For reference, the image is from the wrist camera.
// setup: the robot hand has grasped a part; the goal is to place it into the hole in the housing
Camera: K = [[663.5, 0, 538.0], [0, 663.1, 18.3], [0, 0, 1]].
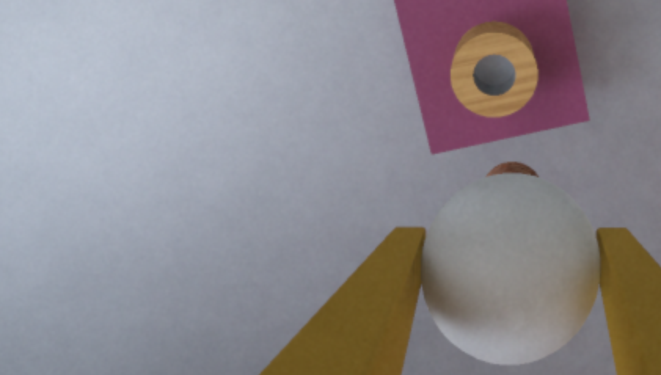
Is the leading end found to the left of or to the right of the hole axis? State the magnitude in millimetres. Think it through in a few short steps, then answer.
Leading end at (512, 189), hole at (494, 75)
Gap along the axis ≈ 73.5 mm
Pushed straight in, it lands at (504, 87)
Its miss has a component of 10.3 px right
Scale that way ≈ 3.33 px/mm
Offset = 10.3 / 3.33 = 3.1 mm
=> 3.1 mm right
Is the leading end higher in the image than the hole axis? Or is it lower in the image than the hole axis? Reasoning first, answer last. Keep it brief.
Leading end at (512, 189), hole at (494, 75)
Gap along the axis ≈ 73.5 mm
Pushed straight in, it lands at (504, 87)
Its miss has a component of 12.1 px toward the bottom of the picture
Scale that way ≈ 3.23 px/mm
Offset = 12.1 / 3.23 = 3.7 mm
=> lower
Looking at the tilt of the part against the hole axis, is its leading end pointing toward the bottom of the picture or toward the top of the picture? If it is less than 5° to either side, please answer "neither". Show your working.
Leading end at (512, 189)
30 mm back along its center line: (510, 272)
If it were straight, that would be at (518, 274)
The difference has a component of 1.8 px toward the top of the picture
At about 6.24 px/mm, that's 1.8 / 6.24 = 0.3 mm
Its rear end leans asin(0.3 / 30) = 1° that way, so its leading end points toward the bottom of the picture
=> neither
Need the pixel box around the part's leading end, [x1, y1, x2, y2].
[482, 161, 541, 217]
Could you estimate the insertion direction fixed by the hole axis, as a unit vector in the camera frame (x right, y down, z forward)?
[-0.07, -0.17, 0.98]
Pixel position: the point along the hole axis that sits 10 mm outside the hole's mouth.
(494, 84)
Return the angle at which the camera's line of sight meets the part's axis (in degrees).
23
